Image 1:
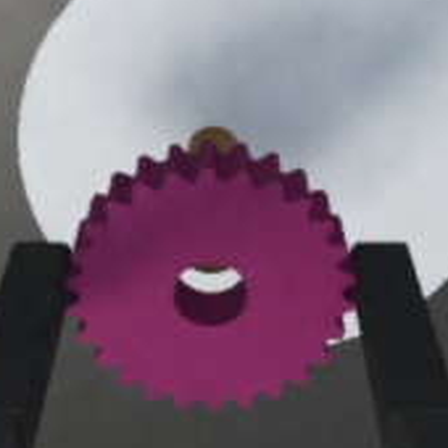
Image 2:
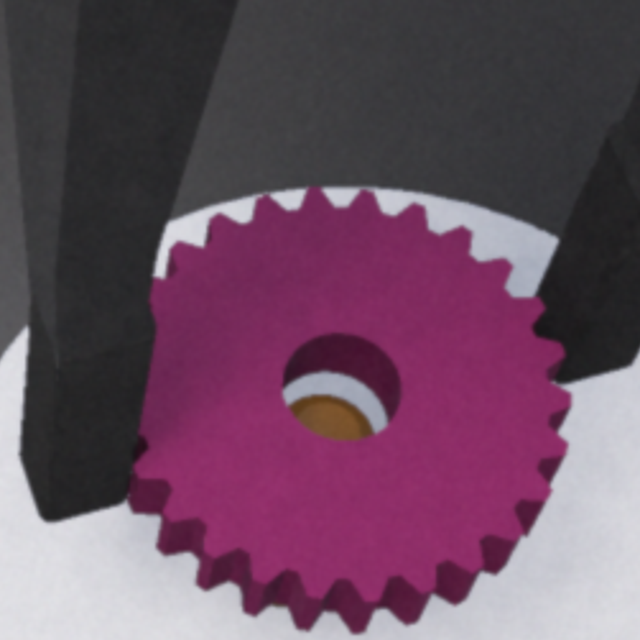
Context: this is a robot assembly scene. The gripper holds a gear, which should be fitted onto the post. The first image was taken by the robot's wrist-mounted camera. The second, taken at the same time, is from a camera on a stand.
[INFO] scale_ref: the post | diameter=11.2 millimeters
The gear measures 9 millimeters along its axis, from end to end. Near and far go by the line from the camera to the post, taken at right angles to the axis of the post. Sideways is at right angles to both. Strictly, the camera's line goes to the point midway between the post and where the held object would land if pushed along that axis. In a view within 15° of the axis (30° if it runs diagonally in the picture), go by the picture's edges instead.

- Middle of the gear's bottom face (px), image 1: (211, 261)
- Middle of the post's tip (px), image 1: (211, 254)
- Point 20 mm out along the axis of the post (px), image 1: (209, 330)
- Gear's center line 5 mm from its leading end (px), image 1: (210, 279)
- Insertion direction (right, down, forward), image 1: [0.00, -0.35, 0.94]
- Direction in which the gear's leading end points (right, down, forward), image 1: [0.00, -0.36, 0.93]
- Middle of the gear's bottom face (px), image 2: (329, 424)
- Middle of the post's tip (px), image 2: (326, 433)
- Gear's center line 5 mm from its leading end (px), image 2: (336, 404)
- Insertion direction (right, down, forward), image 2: [0.01, 0.43, 0.90]
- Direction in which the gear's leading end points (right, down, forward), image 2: [0.00, 0.43, 0.90]
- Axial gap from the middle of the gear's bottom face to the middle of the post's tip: 0.002 m
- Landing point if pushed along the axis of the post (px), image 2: (326, 433)
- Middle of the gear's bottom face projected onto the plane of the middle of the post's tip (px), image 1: (211, 254)
